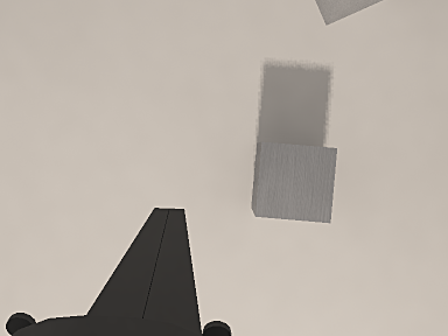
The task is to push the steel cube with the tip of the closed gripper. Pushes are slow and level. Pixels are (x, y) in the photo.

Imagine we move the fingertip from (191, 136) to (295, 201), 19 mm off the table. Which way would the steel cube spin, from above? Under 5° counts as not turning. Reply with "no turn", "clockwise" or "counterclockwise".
counterclockwise
